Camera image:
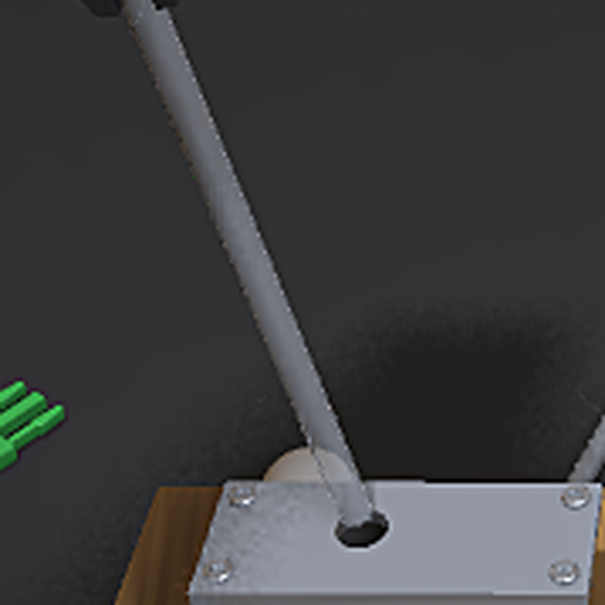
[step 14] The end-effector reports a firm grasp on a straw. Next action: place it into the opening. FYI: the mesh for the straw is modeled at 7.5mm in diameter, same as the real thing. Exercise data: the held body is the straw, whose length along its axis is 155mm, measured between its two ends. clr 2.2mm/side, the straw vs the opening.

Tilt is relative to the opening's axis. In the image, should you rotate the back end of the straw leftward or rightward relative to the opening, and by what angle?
Rightward, 10°
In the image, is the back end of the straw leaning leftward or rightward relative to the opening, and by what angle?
Leftward, 10°
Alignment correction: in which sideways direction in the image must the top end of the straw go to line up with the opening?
Right
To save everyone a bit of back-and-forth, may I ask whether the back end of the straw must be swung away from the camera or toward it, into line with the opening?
Toward
